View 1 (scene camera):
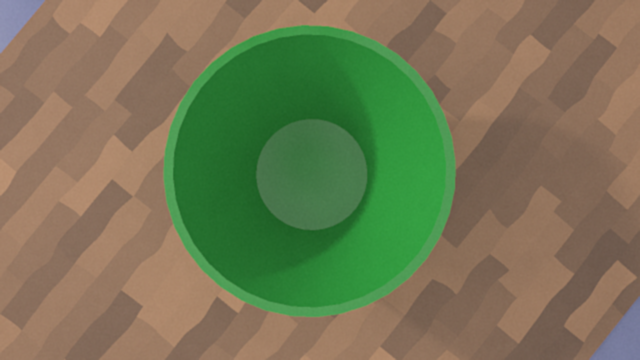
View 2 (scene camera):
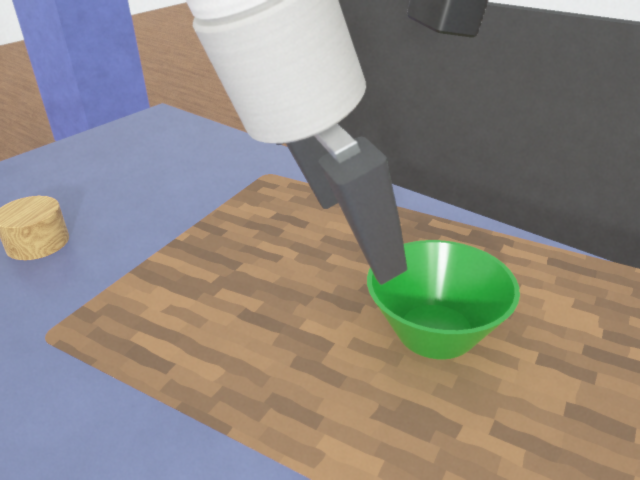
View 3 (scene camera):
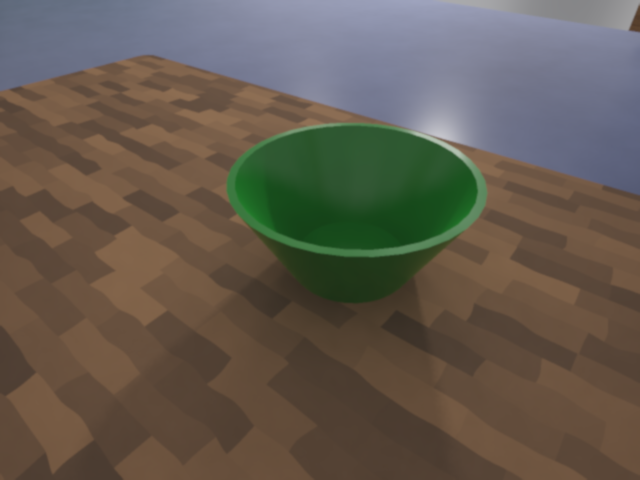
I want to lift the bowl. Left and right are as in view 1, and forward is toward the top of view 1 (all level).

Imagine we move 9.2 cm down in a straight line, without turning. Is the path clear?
Yes.
